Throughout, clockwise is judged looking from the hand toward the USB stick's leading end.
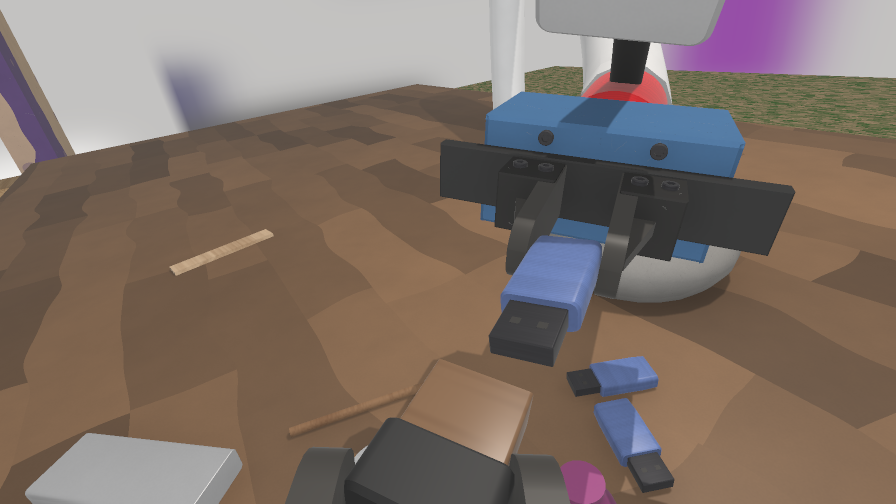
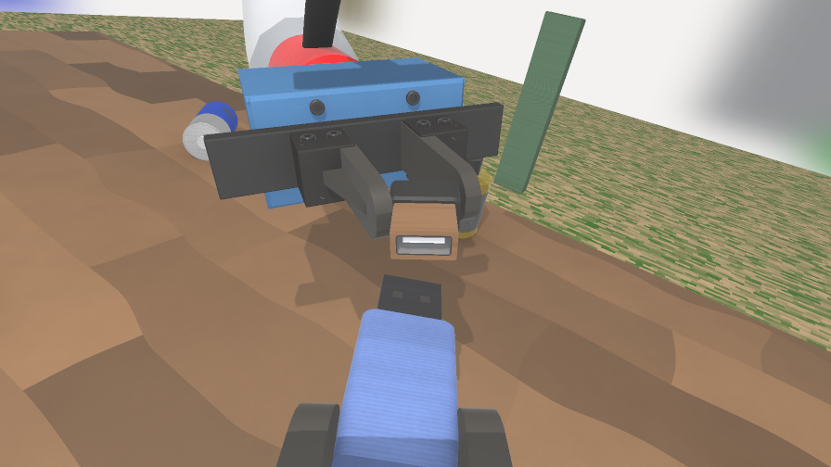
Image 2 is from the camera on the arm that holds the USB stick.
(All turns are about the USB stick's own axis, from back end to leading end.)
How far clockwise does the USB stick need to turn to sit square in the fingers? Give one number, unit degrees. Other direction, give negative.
-8
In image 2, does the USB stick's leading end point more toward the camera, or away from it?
Away
